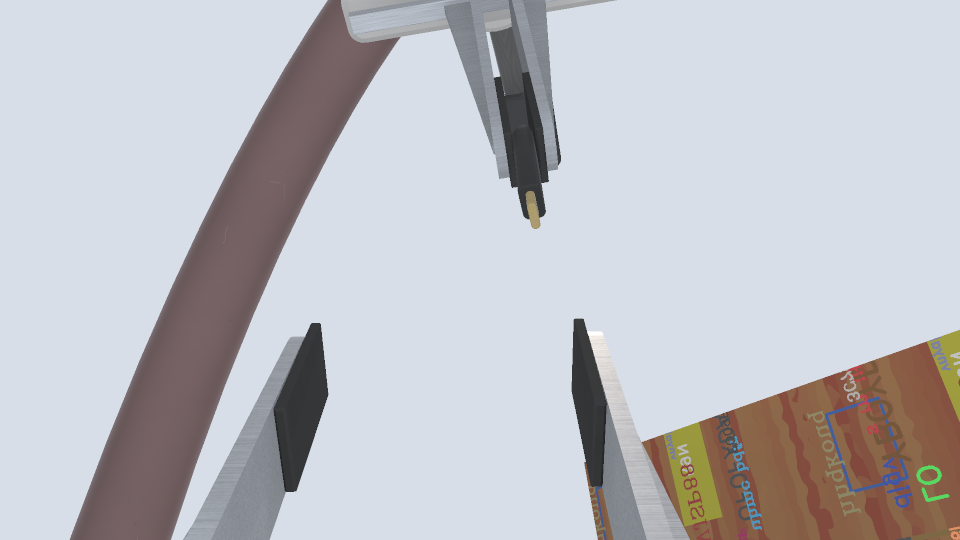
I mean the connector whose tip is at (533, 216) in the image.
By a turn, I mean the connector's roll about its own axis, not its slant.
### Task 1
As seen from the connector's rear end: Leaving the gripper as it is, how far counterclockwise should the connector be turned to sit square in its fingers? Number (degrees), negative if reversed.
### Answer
4.4
